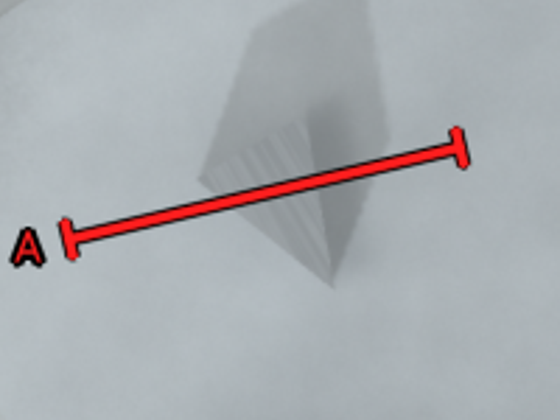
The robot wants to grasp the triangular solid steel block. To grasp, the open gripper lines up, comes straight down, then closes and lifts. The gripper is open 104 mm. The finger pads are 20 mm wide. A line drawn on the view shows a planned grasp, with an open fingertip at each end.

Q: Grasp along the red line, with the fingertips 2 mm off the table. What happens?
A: It's held firmly, and lifts cleanly.
